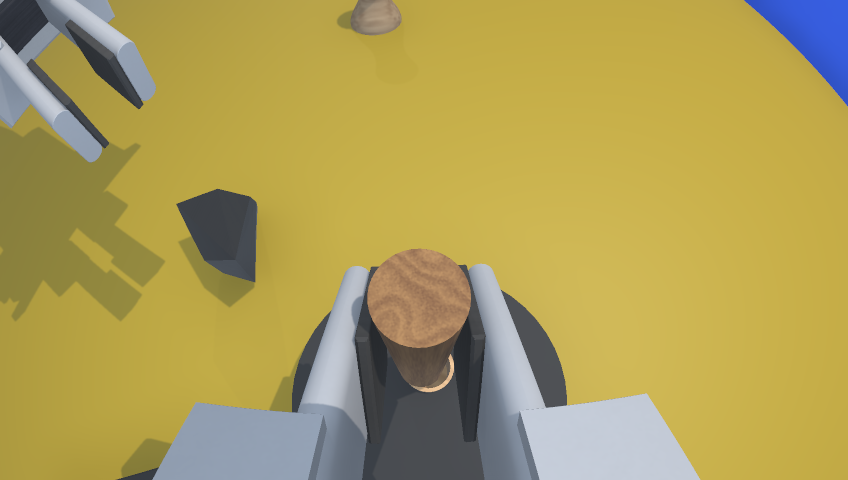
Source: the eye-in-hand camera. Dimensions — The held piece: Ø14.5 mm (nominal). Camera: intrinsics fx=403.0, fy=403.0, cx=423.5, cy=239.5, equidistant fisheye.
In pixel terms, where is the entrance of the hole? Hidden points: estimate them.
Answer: [428, 366]
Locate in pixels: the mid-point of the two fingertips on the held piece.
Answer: [419, 315]
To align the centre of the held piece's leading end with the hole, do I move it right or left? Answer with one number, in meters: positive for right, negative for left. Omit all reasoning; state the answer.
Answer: +0.0025
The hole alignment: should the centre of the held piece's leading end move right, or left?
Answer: right
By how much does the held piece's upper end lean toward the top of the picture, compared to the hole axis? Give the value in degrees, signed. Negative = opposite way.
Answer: 0
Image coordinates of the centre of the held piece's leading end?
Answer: [420, 365]
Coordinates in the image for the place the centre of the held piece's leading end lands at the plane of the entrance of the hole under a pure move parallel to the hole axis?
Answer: [420, 366]
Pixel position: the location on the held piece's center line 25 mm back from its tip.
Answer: [420, 354]
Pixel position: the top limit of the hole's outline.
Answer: [428, 345]
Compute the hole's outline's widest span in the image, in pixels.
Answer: 44 px
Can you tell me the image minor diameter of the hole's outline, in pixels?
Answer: 43 px
